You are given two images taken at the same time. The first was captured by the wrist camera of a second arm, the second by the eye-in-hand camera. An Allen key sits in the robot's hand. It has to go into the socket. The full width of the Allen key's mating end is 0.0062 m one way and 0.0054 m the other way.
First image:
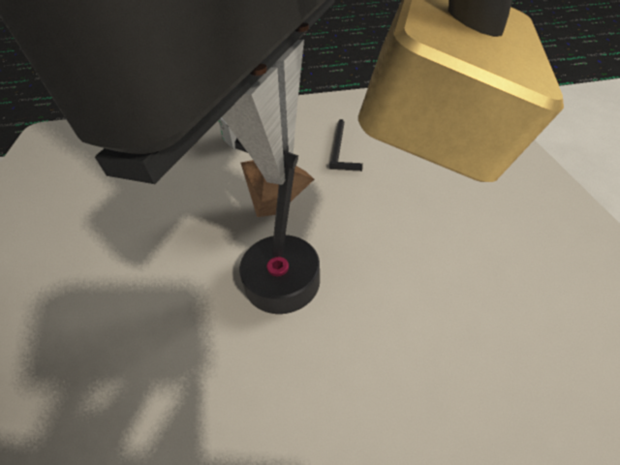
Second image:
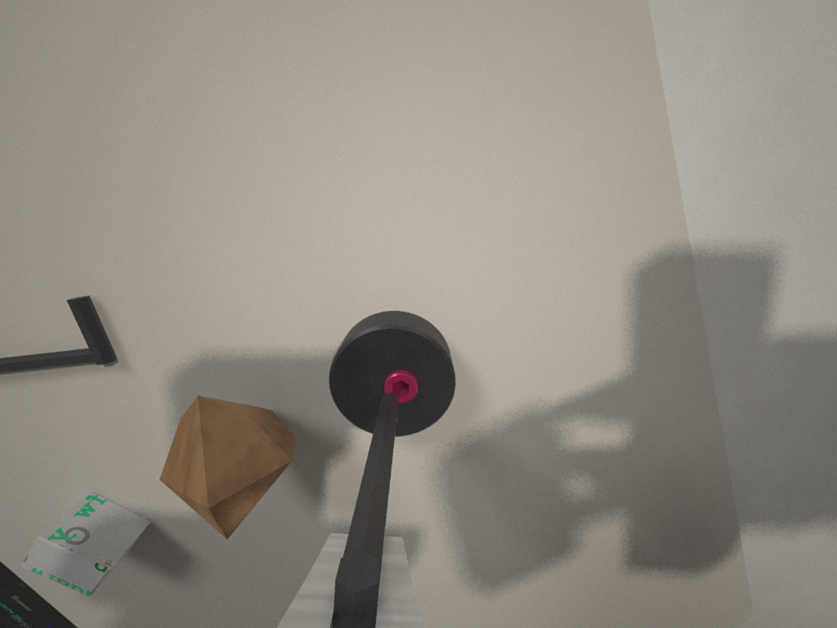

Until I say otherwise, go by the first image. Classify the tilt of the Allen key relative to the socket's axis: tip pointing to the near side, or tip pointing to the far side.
Far side
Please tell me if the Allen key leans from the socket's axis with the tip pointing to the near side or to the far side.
Far side
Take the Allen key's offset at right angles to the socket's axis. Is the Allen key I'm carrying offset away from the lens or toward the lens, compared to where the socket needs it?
It's offset away from the lens.
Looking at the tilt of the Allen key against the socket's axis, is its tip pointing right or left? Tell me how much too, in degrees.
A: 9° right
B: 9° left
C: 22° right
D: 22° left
B
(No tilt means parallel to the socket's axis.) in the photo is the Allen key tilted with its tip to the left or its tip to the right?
left
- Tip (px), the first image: [277, 253]
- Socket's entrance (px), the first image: [277, 264]
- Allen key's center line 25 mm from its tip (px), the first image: [280, 222]
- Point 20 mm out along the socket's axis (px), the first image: [273, 240]
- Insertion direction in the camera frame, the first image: [0.04, 0.68, 0.74]
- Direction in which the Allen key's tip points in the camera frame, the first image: [-0.14, 0.63, 0.77]
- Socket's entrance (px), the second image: [400, 388]
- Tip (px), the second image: [390, 400]
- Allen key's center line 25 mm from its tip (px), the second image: [383, 439]
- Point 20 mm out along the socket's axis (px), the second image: [397, 426]
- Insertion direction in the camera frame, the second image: [-0.01, -0.31, 0.95]
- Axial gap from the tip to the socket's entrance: 6.1 mm
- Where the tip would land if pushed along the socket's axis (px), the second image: [391, 390]
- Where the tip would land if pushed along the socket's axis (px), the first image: [278, 260]
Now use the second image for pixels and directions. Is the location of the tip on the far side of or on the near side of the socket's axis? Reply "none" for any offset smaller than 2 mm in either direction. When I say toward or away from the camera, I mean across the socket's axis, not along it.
none
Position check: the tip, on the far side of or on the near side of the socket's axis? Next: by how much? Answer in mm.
0.9 mm to the far side
